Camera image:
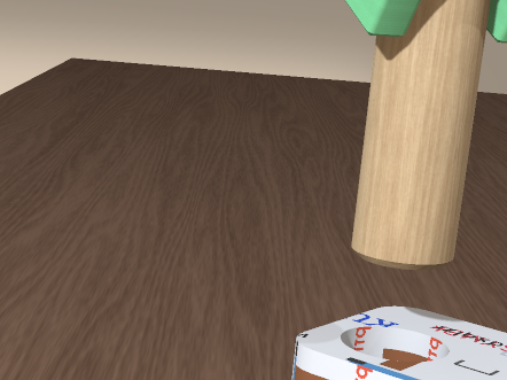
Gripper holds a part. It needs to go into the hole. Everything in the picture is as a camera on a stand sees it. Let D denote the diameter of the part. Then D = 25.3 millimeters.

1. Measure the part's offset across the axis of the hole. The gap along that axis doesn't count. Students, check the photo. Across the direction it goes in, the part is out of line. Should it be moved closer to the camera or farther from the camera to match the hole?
Closer
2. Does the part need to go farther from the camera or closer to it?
Closer to the camera, by 7 mm.
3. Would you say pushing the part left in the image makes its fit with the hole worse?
Yes
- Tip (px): [401, 258]
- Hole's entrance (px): [394, 343]
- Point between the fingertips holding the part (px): [432, 18]
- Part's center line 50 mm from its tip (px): [427, 56]
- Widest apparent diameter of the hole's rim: 109 px
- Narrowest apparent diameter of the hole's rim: 32 px
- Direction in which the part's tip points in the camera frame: [-0.08, 0.96, 0.26]
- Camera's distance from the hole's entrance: 29.2 cm
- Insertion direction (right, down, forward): [-0.08, 0.96, 0.26]
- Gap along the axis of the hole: 20 mm
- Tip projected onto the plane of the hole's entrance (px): [391, 334]
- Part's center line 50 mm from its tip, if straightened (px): [427, 56]
